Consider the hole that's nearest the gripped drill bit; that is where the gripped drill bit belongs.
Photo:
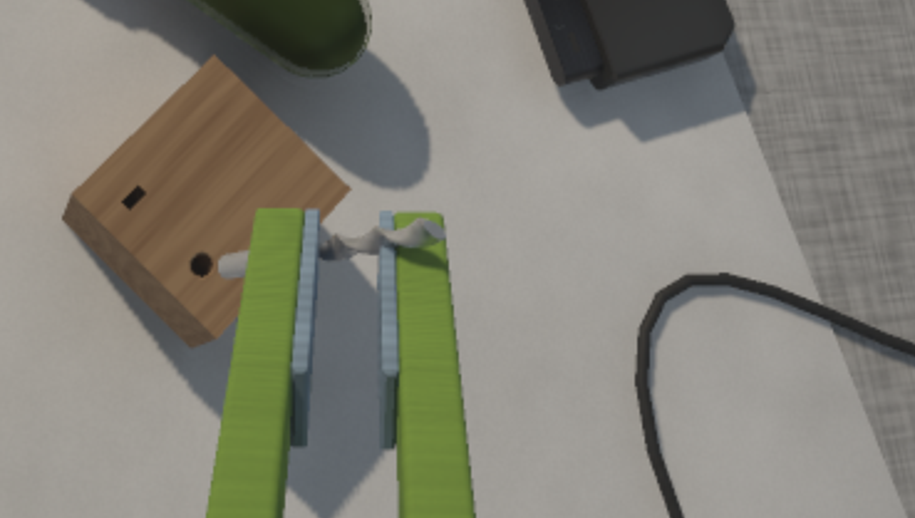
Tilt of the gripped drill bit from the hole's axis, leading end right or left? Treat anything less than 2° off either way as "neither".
Left

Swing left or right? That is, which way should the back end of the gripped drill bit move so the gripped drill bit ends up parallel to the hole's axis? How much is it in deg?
19.6° left

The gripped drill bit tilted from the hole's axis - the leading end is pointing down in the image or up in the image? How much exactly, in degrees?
0.4° up

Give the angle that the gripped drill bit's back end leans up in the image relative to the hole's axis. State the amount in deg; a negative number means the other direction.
-0.4

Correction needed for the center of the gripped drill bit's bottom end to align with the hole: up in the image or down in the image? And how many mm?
4 mm up

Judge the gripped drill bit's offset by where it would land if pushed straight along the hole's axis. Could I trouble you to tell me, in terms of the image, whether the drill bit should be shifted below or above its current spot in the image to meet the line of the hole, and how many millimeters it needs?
Above, 4 mm

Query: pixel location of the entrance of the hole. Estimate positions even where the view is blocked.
(202, 265)

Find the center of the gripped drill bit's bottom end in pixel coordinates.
(227, 266)

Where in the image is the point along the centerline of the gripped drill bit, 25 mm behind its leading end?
(309, 252)

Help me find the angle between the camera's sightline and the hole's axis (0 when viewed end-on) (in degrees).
10.6

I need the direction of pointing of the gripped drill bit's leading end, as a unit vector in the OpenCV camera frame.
[-0.57, 0.29, 0.77]

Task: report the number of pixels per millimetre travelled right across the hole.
5.3

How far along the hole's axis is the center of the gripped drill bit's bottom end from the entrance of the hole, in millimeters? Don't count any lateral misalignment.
Can't tell exactly from nearly end-on: probably 18 to 44 mm. A side view would help.

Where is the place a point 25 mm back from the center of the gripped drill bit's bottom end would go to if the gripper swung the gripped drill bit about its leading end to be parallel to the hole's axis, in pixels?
(256, 248)

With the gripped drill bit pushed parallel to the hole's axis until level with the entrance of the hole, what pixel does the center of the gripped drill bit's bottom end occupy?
(199, 285)
